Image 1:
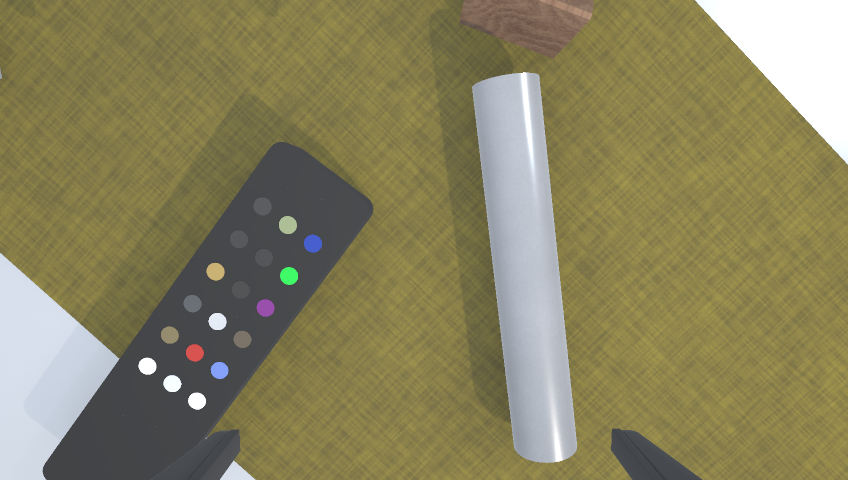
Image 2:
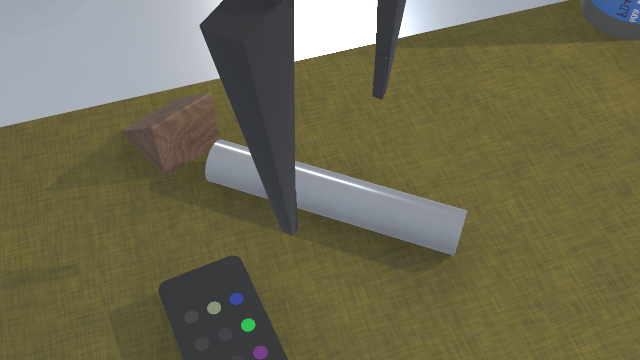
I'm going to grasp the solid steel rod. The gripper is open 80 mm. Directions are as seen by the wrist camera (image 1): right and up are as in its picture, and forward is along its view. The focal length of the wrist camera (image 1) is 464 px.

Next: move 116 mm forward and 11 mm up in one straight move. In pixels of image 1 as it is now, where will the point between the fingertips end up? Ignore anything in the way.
(425, 307)

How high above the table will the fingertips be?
-15 mm

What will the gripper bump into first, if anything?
The solid steel rod
